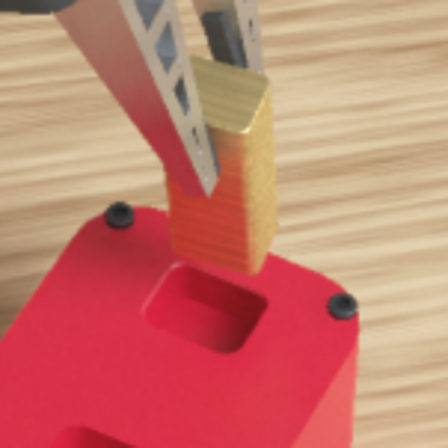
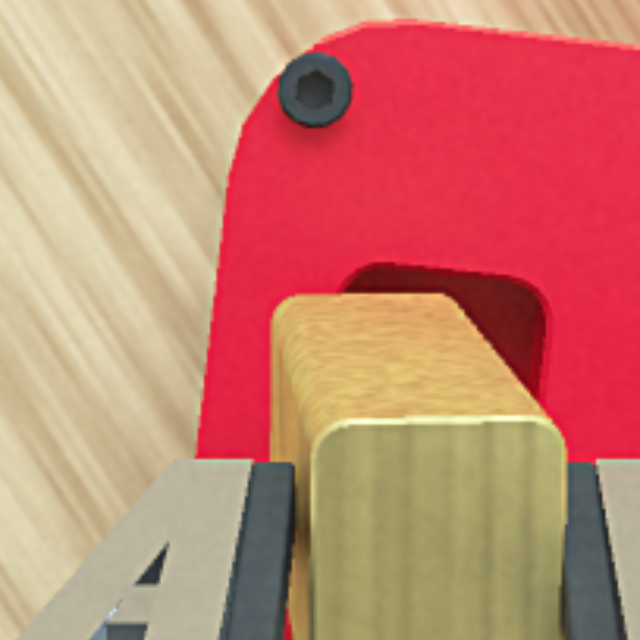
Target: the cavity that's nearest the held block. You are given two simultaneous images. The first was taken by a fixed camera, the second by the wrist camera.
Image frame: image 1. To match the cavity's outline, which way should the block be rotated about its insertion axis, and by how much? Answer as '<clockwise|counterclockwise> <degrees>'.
clockwise 6.3
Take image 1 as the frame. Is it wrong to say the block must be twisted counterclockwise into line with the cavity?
Yes
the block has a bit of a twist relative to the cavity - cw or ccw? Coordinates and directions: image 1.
ccw
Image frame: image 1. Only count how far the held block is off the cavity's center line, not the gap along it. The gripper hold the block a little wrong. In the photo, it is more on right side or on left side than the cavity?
Right side
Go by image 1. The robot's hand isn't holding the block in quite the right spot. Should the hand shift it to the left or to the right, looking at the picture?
It should shift it to the left.
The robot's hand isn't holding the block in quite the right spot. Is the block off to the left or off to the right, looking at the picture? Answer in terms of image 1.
It's off to the right.
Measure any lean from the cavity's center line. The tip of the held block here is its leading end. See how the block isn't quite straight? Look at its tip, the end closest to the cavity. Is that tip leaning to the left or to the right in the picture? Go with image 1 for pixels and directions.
Right
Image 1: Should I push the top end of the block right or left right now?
Right
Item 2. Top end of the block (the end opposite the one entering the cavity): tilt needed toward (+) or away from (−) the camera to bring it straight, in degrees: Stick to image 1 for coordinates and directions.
-4.4°
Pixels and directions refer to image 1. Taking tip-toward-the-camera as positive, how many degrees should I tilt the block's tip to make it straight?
4.4 degrees
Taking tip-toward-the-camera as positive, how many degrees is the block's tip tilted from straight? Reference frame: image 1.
-4.4 degrees
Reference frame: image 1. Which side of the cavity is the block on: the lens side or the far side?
the far side
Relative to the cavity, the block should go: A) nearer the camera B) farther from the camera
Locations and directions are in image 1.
A
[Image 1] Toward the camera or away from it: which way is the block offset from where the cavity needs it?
Away
